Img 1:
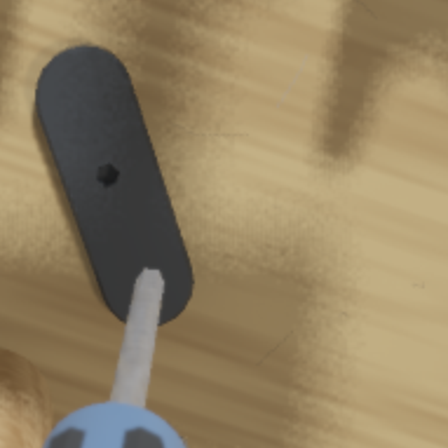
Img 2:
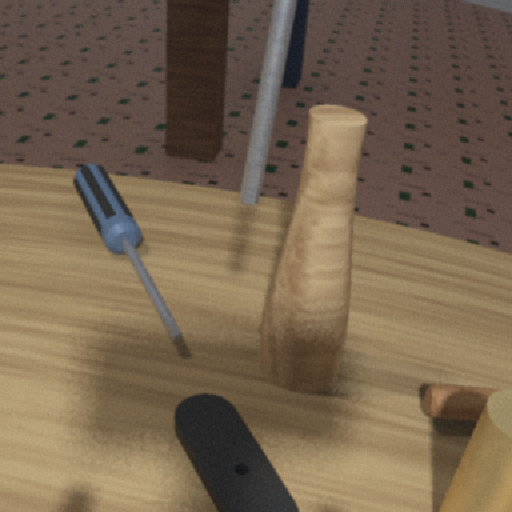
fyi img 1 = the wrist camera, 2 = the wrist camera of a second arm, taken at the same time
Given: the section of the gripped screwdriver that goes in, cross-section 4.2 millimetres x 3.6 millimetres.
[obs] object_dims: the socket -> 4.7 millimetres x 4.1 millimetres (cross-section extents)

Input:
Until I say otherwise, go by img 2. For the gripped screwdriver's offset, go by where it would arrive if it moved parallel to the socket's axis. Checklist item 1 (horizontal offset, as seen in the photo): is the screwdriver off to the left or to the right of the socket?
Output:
Left

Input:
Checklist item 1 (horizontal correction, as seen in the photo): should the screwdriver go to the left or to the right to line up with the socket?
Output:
Right

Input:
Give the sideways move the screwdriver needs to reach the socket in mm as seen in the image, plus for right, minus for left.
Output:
+5.3 mm

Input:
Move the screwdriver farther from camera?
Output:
Yes

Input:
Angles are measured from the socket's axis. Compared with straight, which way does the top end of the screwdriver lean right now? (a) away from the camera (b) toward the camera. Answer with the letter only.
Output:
a

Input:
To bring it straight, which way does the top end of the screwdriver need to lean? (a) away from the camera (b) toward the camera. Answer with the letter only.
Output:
b

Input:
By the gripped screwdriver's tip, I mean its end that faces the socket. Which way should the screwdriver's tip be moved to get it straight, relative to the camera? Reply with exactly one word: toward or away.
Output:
away

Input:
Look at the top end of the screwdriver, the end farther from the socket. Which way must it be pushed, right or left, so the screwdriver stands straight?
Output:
Left

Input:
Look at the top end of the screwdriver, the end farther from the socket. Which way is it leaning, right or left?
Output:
Right
